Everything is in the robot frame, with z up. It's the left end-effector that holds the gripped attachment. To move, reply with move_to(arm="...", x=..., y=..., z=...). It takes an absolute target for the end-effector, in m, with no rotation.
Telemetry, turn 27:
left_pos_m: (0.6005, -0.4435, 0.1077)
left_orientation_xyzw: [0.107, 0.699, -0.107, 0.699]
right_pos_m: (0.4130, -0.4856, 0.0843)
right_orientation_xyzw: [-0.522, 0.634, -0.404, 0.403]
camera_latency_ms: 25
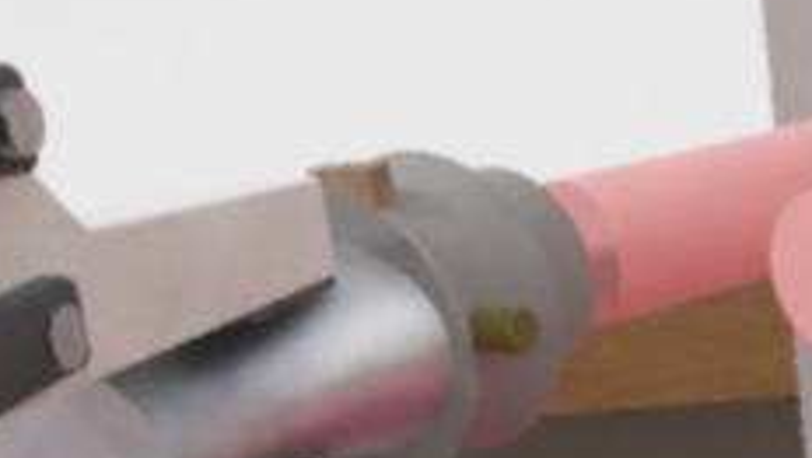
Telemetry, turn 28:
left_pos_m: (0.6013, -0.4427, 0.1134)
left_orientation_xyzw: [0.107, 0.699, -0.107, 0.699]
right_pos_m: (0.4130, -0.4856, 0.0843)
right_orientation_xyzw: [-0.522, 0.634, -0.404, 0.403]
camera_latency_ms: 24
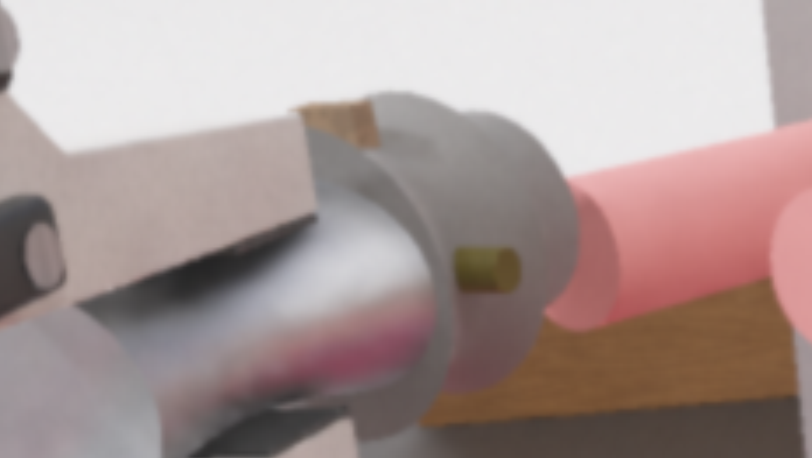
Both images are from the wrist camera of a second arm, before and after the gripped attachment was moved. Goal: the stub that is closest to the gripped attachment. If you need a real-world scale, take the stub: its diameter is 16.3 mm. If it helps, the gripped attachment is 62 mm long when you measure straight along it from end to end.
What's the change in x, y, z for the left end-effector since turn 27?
(0.0008, 0.0008, 0.0057)
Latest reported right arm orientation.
[-0.522, 0.634, -0.404, 0.403]
